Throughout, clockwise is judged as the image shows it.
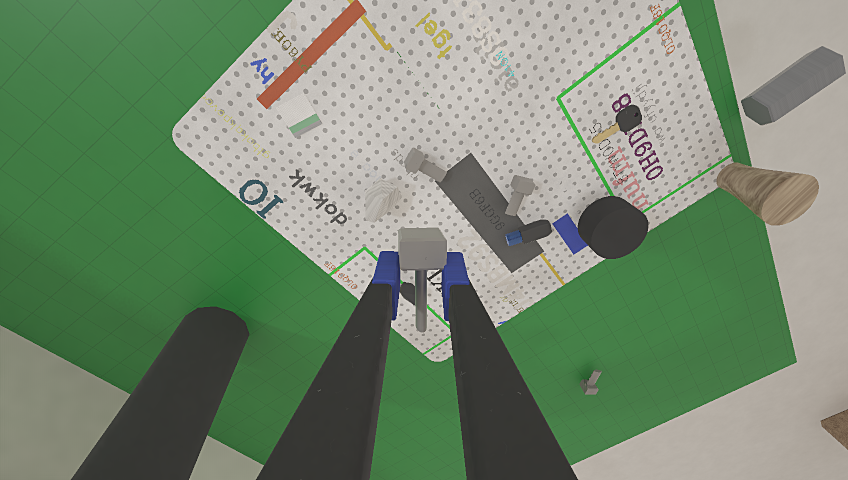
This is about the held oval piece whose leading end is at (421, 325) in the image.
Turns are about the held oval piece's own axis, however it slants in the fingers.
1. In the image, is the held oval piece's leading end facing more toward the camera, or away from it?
away

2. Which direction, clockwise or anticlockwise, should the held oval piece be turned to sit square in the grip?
clockwise
